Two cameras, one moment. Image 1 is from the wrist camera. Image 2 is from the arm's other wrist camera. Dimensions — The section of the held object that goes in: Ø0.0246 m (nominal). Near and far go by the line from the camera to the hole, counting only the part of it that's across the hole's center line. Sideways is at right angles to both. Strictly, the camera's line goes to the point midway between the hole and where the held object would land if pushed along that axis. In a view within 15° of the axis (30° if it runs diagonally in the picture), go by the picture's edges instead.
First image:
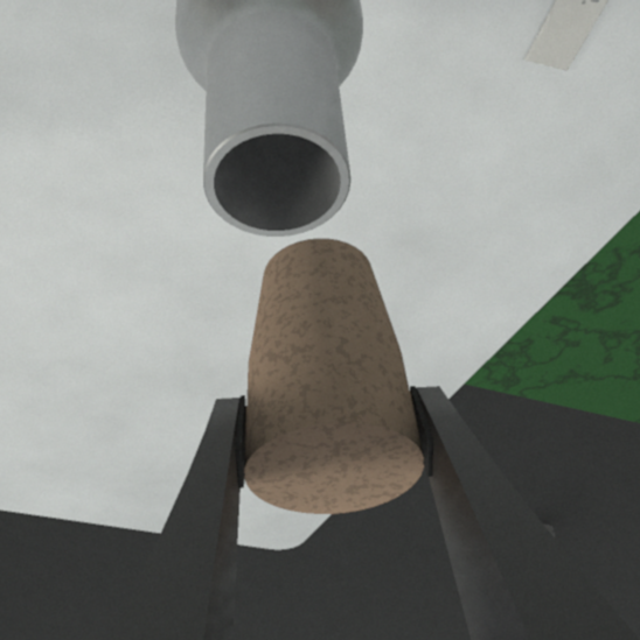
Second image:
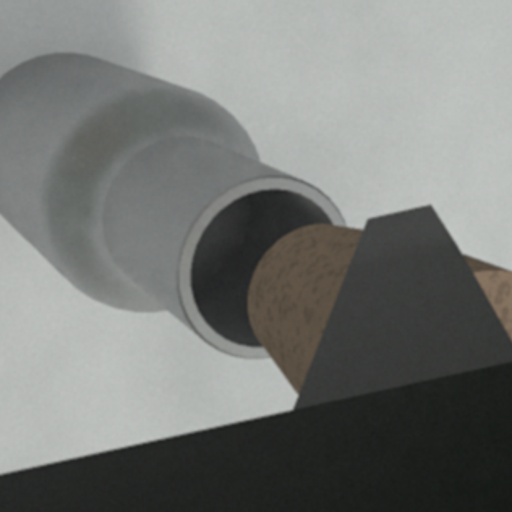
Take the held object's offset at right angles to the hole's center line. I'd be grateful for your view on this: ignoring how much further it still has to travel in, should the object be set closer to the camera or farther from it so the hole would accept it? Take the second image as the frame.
farther
